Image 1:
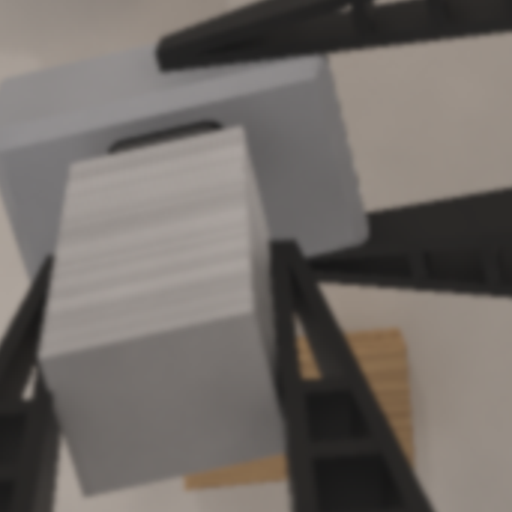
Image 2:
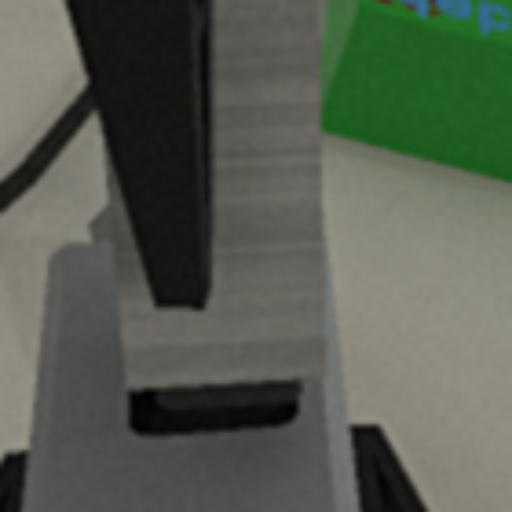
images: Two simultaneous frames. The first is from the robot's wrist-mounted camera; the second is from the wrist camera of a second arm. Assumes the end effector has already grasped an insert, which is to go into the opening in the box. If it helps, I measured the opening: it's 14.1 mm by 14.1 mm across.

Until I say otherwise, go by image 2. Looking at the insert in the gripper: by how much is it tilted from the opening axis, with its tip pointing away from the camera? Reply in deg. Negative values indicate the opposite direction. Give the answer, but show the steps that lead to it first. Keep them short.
Tip at (229, 358)
20 mm back along its center line: (217, 172)
If it were straight, that would be at (215, 172)
The difference has a component of 0.1 px toward the camera
At about 7.09 px/mm, that's 0.1 / 7.09 = 0.0 mm
Its rear end leans asin(0.0 / 20) = 0° that way
So: 0
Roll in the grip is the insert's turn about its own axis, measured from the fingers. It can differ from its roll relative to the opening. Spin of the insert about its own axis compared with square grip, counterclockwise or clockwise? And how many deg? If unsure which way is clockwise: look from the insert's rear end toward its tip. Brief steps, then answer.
Across its tip, its midline runs from (162, 362) to (296, 354)
Square in the fingers, that would run from (163, 354) to (295, 363)
So it's rolled about 10° counterclockwise
So: 10° counterclockwise
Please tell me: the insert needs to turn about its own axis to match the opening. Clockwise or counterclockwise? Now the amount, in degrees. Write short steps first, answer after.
Across its tip, its midline runs from (162, 362) to (296, 354)
Matched to the opening, that would run from (162, 363) to (296, 354)
So it's rolled about 1° clockwise
So: 1° counterclockwise
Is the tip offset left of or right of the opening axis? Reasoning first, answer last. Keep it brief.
Tip at (229, 358), opening at (212, 372)
Gap along the axis ≈ 1.4 mm
Pushed straight in, it lands at (230, 370)
Its miss has a component of 17.8 px right
Scale that way ≈ 11.38 px/mm
Offset = 17.8 / 11.38 = 1.6 mm
So: Right
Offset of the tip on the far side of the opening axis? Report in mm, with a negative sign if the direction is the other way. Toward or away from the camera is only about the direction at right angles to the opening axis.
0.0
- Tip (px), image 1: (173, 176)
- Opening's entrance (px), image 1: (177, 181)
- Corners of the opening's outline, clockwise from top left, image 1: (106, 145), (220, 119), (246, 217), (136, 242)
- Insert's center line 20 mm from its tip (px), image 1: (170, 272)
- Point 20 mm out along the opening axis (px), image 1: (175, 278)
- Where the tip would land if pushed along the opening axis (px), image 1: (173, 171)
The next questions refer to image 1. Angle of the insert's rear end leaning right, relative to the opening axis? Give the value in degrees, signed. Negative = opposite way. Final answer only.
0
